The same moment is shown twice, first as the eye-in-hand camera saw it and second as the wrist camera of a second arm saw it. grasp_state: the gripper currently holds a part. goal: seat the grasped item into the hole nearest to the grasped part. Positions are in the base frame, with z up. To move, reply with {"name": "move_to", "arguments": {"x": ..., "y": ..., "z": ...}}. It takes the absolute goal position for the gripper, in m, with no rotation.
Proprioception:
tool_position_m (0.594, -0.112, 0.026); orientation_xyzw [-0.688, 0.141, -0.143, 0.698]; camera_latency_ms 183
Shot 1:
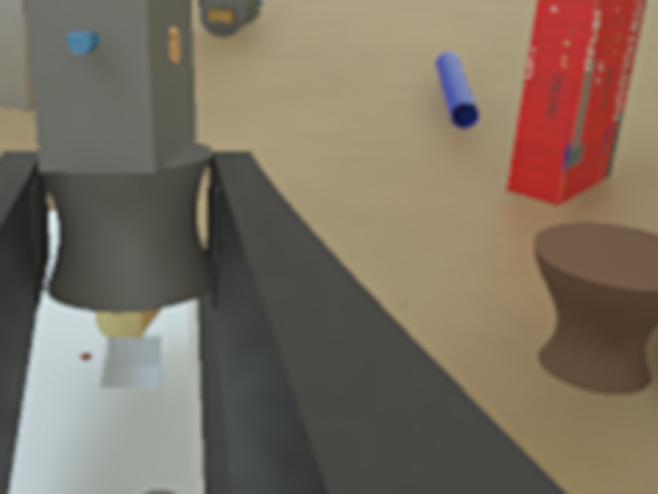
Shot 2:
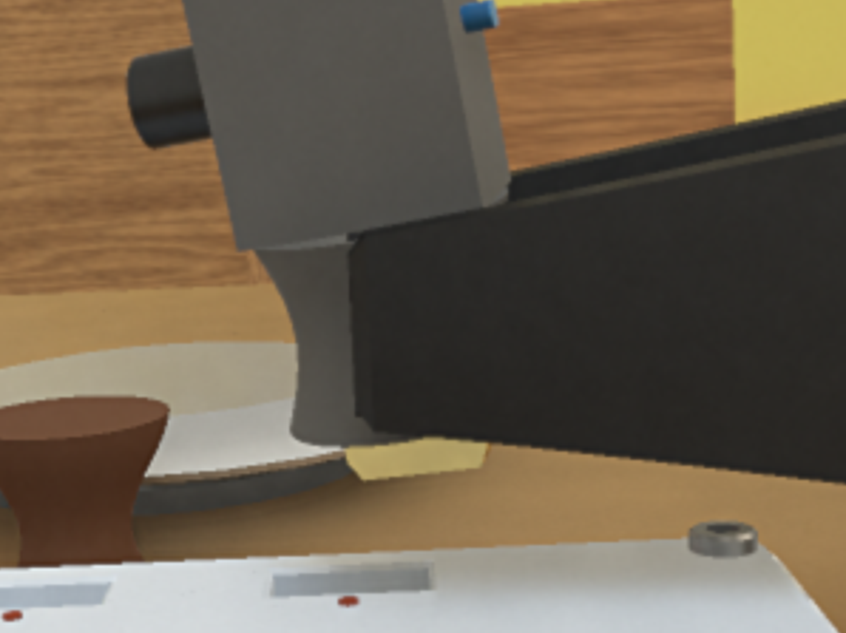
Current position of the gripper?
(0.594, -0.112, 0.026)
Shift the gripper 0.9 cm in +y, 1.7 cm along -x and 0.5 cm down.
{"name": "move_to", "arguments": {"x": 0.577, "y": -0.103, "z": 0.021}}
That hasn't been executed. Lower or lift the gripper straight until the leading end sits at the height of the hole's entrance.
{"name": "move_to", "arguments": {"x": 0.594, "y": -0.112, "z": 0.015}}
